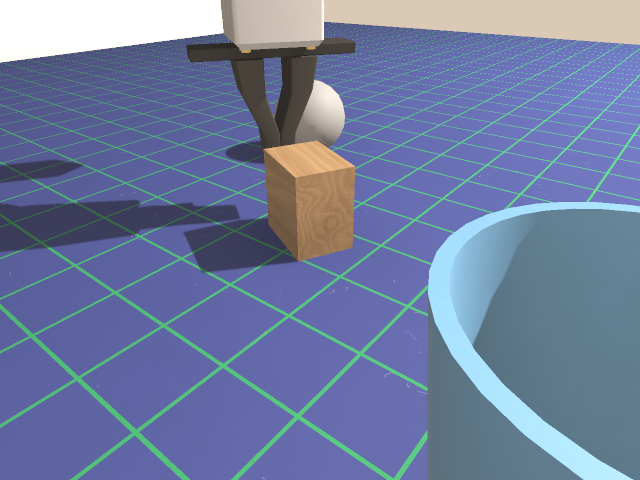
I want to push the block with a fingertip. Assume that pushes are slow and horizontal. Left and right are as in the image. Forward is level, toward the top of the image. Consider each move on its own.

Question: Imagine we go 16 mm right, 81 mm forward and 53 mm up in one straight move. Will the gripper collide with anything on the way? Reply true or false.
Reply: false

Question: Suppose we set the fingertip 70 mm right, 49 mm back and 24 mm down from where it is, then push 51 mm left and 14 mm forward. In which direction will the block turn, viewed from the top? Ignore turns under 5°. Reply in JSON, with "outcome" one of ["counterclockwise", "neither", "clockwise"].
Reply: {"outcome": "clockwise"}

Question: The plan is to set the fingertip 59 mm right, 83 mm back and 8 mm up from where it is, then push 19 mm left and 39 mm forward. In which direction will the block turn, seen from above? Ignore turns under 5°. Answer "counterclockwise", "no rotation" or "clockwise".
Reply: counterclockwise
